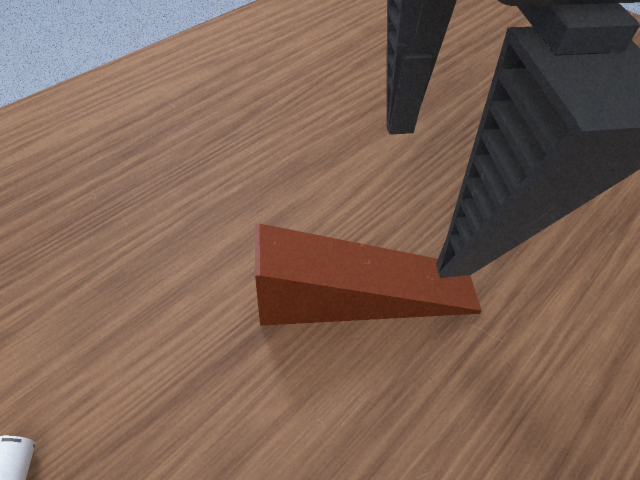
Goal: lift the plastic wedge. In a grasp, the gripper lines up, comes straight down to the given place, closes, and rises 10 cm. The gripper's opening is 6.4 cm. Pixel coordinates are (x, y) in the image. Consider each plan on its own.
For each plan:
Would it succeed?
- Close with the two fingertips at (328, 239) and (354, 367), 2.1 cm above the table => Yes
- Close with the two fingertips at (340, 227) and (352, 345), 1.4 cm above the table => Yes
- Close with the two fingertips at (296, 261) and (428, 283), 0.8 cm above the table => No
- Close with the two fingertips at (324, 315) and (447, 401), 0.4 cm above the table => No
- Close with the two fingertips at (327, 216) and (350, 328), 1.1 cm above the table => Yes
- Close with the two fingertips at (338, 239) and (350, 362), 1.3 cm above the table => Yes
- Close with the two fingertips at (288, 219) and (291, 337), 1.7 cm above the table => Yes
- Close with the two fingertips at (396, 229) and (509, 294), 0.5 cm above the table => No
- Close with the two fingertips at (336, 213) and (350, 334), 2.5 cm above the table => Yes
